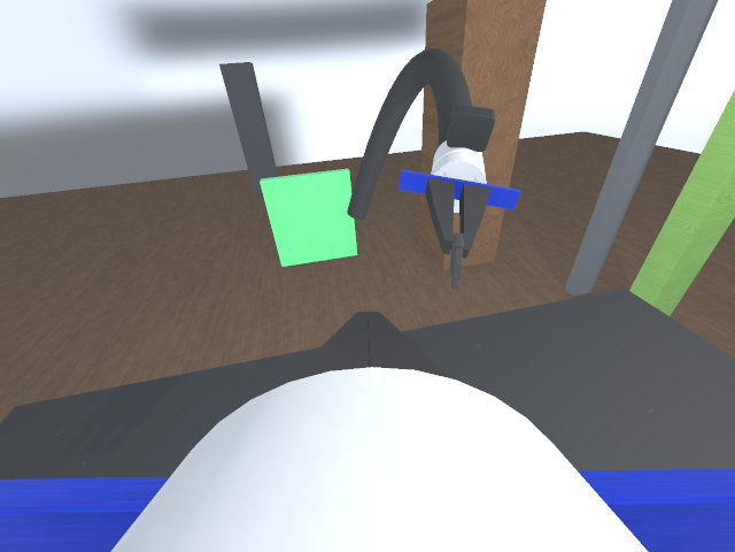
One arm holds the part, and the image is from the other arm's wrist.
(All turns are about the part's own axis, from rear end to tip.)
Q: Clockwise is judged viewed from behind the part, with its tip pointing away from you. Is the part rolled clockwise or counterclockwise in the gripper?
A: Clockwise
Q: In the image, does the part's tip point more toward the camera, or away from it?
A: Toward
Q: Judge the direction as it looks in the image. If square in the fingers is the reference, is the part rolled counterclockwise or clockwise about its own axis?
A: Counterclockwise
